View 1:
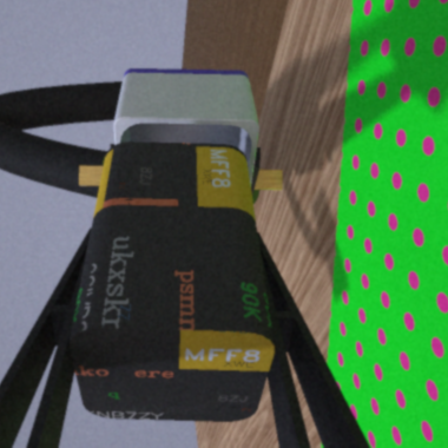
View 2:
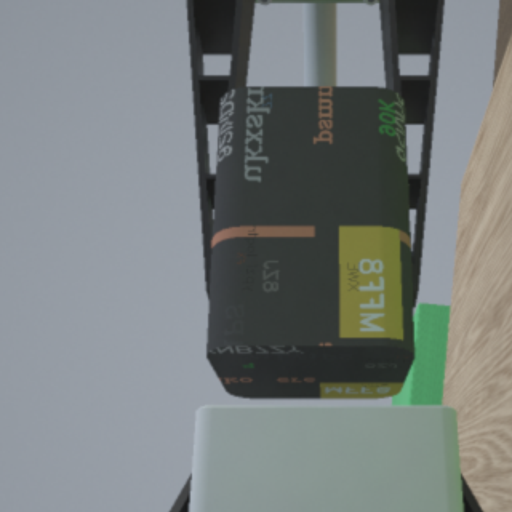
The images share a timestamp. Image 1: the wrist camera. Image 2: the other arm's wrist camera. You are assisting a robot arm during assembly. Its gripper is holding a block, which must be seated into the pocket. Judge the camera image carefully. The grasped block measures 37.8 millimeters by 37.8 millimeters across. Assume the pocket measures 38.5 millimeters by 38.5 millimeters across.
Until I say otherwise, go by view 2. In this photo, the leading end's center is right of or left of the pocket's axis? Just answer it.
left
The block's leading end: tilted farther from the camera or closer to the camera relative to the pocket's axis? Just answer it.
farther
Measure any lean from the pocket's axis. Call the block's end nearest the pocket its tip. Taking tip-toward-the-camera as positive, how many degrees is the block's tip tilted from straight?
-3 degrees
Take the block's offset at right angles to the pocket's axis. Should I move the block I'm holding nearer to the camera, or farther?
I should move it nearer.
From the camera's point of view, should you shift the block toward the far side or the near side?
The near side
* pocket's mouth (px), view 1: (184, 176)
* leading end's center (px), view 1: (175, 195)
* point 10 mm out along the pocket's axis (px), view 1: (184, 198)
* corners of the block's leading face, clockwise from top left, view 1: (103, 140), (249, 144), (235, 241), (112, 237)
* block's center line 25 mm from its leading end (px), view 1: (173, 267)
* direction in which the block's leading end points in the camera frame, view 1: [0.02, -0.65, 0.76]
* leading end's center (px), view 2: (312, 376)
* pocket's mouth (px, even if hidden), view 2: (326, 436)
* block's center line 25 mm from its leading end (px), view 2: (312, 261)
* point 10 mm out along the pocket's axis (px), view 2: (326, 385)
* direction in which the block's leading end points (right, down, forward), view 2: [0.00, 0.96, -0.29]
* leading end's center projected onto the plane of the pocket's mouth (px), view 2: (311, 441)
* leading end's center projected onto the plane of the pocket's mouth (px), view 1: (175, 166)
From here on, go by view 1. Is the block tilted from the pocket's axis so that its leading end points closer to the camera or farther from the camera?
closer
